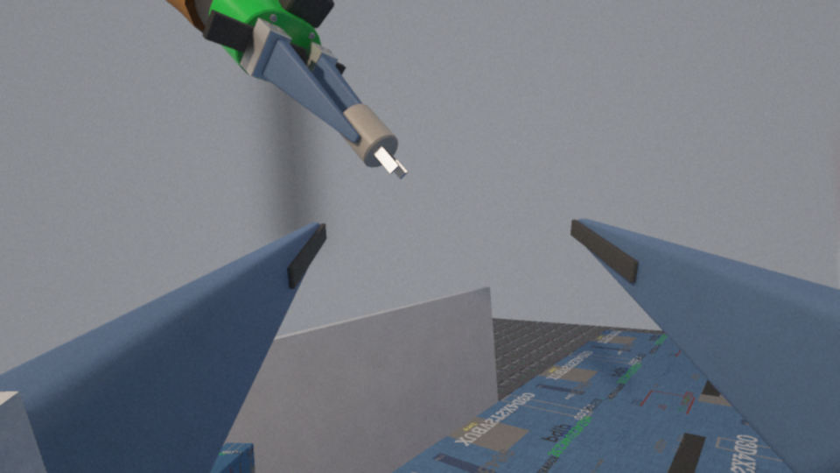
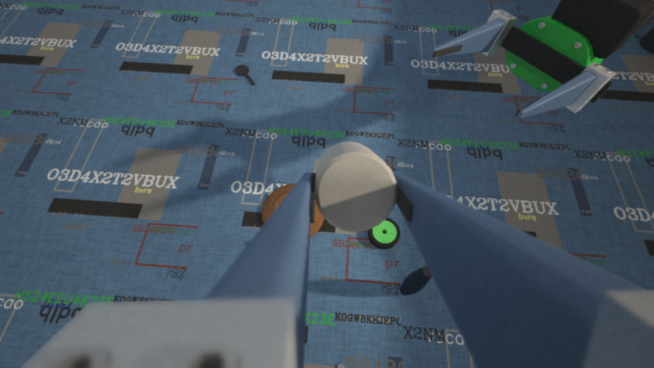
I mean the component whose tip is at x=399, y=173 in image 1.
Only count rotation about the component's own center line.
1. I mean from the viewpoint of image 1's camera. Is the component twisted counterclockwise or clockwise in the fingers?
clockwise

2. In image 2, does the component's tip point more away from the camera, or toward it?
away

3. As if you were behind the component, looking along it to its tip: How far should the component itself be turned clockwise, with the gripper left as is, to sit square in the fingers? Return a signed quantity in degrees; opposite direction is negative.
15
